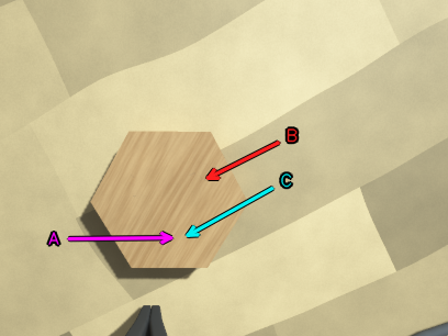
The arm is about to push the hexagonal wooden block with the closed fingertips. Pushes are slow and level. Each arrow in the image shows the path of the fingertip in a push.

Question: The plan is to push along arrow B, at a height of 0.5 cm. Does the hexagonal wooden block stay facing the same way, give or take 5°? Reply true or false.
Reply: true
